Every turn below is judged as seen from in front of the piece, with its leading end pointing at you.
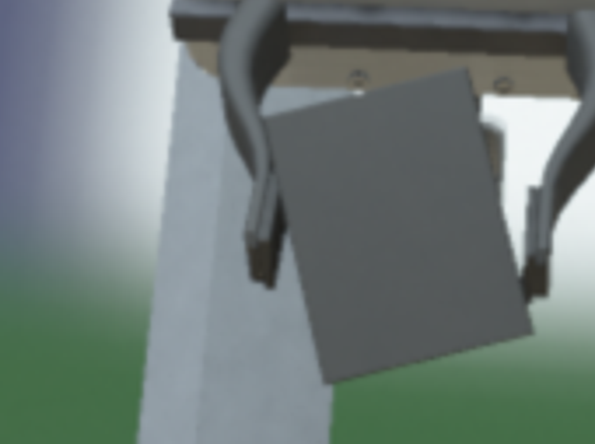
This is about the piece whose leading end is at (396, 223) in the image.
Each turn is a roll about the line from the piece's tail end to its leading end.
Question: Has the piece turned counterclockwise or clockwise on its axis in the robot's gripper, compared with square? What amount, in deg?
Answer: counterclockwise, 16.9°
